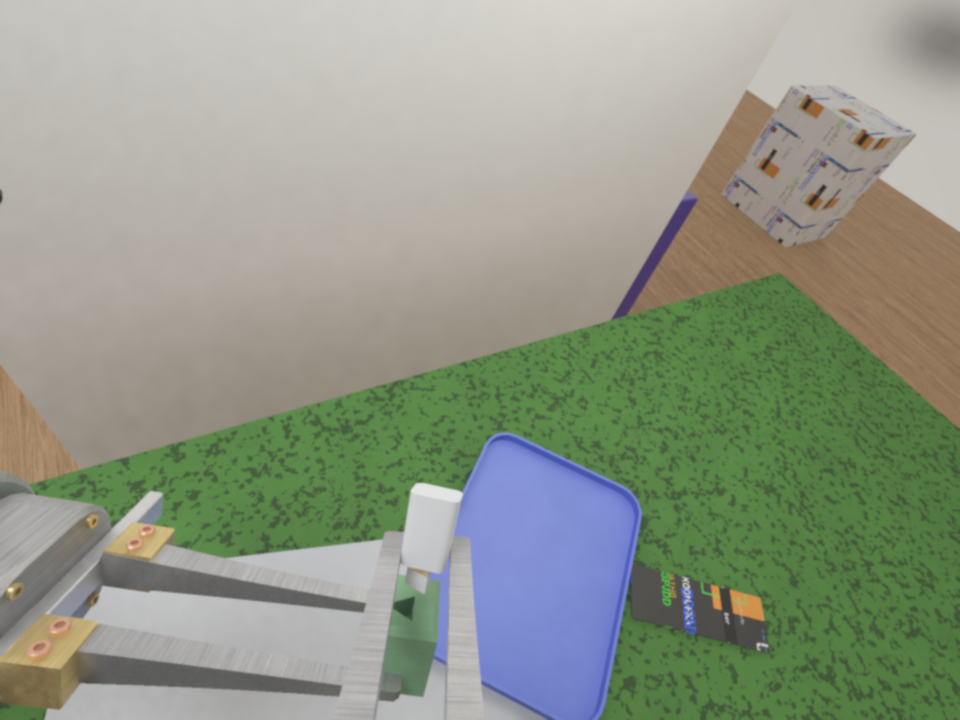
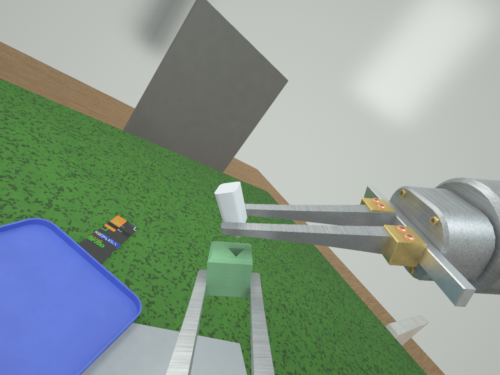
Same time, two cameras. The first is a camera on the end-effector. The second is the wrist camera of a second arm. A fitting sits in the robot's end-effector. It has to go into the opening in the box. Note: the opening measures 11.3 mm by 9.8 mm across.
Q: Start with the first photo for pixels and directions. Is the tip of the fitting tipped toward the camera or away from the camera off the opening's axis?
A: Toward

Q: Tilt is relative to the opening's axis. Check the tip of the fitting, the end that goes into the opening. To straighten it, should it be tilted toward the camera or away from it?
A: Away from it

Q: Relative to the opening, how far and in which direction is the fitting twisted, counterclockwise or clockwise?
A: It's twisted 10° clockwise.

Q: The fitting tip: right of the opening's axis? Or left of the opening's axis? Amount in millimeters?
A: 3 mm right

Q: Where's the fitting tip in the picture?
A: (419, 586)

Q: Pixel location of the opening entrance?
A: (404, 606)

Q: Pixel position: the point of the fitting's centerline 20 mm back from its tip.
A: (430, 529)

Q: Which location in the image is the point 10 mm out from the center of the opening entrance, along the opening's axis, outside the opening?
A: (409, 584)

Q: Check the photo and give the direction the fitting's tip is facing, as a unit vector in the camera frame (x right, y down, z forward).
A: [-0.19, 0.98, 0.03]

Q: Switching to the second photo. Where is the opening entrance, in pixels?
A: (236, 251)

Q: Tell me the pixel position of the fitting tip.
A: (239, 234)

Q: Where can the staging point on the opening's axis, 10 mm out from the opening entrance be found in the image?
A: (237, 237)

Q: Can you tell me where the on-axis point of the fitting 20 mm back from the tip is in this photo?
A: (232, 206)

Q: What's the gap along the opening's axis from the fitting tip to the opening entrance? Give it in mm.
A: 11 mm

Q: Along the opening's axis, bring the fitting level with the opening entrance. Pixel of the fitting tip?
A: (237, 248)

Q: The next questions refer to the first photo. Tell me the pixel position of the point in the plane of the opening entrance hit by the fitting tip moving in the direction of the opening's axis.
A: (413, 610)

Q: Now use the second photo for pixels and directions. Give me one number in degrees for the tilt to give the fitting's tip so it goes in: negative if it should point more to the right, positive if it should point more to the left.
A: +17°

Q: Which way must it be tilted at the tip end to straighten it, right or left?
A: left
